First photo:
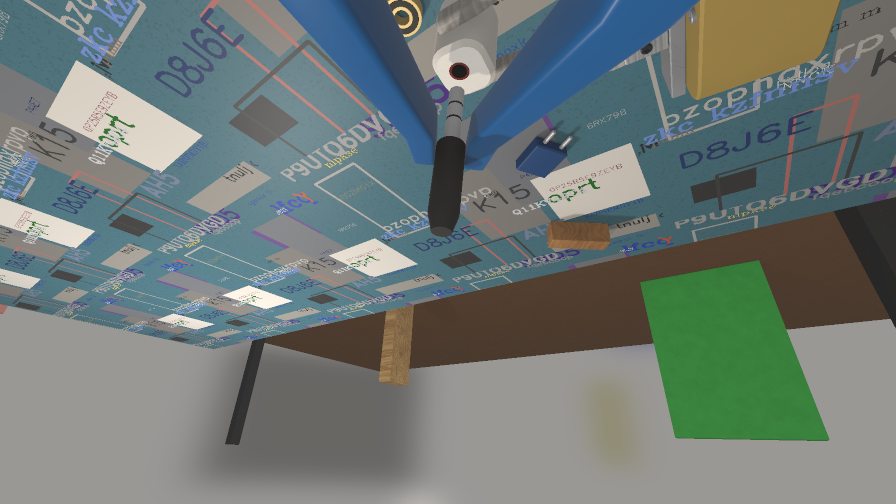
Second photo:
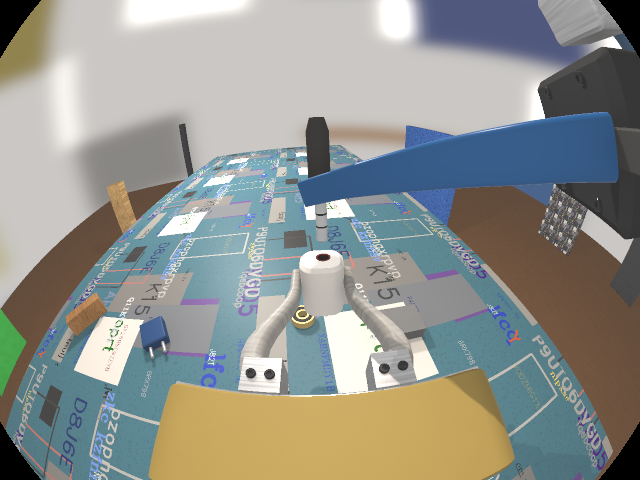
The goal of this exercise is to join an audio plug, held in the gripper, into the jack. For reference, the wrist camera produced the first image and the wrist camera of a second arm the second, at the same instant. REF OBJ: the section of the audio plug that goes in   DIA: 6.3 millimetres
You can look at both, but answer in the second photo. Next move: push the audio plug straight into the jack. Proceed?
Yes. It's lined up and straight, so push it straight in.
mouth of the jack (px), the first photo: (459, 71)
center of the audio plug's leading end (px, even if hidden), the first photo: (457, 90)
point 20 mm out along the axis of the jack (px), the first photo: (455, 105)
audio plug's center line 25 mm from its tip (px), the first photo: (452, 136)
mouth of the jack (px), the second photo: (323, 257)
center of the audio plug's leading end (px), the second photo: (322, 240)
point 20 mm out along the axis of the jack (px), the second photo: (321, 226)
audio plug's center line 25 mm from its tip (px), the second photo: (320, 199)
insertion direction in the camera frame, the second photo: [0.05, 0.89, 0.46]
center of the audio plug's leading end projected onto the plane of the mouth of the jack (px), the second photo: (323, 257)
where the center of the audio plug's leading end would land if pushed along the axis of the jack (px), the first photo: (459, 71)
